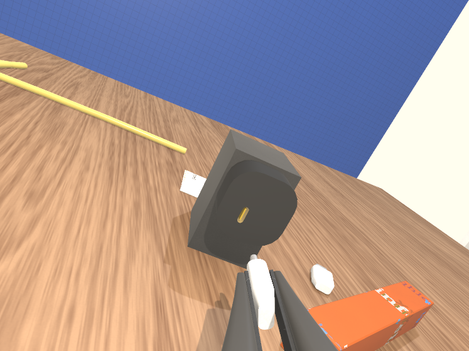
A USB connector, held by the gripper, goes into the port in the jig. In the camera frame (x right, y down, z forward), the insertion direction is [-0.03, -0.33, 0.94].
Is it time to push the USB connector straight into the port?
Not yet. Roll the USB connector 26° clockwise, as seen from its back end. Then slide it straight in.
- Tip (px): (253, 263)
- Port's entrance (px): (243, 215)
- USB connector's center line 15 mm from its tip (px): (260, 290)
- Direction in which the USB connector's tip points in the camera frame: [-0.05, -0.33, 0.94]
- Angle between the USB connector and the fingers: 1°
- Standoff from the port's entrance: 40 mm
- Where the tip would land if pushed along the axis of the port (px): (243, 215)
